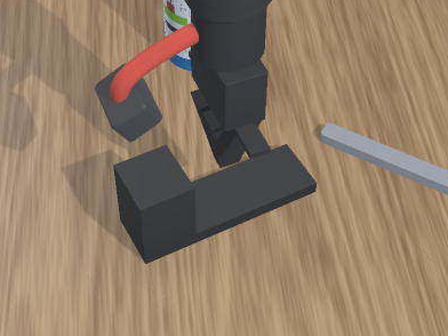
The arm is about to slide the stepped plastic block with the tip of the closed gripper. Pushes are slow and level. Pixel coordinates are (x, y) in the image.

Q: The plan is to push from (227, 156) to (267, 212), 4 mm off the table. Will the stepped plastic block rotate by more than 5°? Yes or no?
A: Yes
